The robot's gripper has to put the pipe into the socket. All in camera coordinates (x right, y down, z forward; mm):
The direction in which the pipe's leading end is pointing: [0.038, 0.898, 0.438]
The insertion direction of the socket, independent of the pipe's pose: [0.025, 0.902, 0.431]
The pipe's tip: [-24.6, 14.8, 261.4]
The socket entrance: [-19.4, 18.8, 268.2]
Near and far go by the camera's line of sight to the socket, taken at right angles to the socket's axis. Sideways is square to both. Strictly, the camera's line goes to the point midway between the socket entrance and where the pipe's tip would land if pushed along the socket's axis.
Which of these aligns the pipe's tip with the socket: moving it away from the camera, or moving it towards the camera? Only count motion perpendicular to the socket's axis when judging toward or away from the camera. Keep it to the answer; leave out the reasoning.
Away

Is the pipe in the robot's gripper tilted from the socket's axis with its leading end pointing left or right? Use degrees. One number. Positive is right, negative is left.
1

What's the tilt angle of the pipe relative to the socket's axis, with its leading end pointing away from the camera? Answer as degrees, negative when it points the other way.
0

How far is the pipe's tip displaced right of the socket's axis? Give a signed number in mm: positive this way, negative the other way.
-5.5
